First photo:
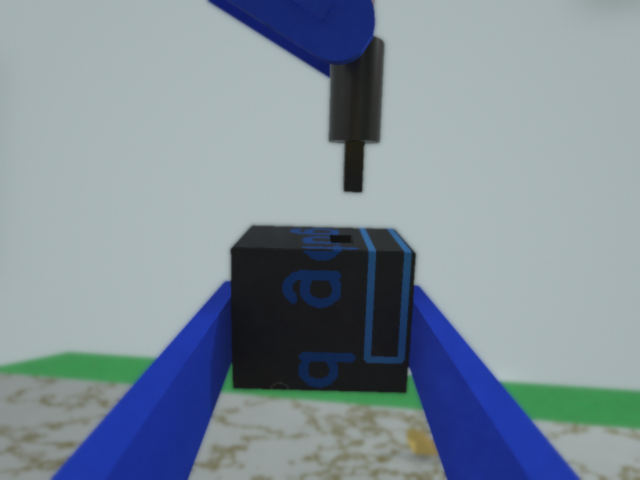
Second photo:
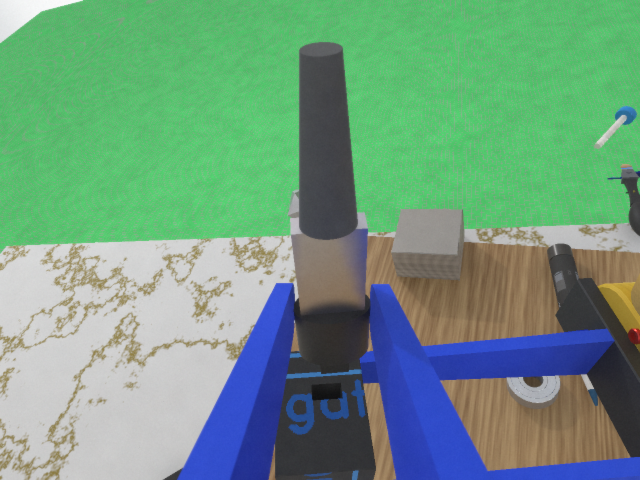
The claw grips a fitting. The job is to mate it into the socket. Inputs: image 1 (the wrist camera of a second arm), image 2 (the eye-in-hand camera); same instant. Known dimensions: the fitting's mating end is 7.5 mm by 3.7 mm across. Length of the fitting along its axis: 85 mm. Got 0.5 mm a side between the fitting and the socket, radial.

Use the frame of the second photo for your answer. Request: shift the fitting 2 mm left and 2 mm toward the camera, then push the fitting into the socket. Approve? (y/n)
No. Swing the fitting's tail end 3 degrees right, pivoting on its tip. Then make that move, and slide it straight in.
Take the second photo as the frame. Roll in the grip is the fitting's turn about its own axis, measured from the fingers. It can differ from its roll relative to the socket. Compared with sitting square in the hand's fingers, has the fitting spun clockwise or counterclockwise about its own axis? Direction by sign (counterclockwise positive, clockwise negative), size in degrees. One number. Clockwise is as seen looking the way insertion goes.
5
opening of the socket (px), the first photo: [341, 238]
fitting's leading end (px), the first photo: [352, 191]
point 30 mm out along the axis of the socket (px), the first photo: [346, 89]
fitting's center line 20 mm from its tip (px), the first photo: [356, 88]
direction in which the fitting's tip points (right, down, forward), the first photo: [-0.03, 0.99, 0.16]
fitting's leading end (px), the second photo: [334, 367]
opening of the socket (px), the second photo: [326, 391]
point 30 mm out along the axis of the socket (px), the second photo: [328, 331]
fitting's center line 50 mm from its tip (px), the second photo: [328, 233]
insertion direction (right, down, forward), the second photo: [0.00, 0.71, 0.71]
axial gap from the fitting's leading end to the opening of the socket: 10 mm
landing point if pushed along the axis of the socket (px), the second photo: [333, 385]
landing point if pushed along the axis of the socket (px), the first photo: [350, 241]
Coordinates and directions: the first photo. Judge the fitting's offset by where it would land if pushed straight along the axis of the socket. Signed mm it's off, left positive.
-2 mm
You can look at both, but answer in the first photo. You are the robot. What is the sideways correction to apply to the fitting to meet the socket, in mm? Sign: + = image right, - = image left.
-2 mm
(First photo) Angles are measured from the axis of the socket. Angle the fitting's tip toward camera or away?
away
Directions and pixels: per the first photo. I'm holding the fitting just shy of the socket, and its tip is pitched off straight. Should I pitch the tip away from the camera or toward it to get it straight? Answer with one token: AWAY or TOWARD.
AWAY
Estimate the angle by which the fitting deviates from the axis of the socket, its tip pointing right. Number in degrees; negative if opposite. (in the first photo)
0
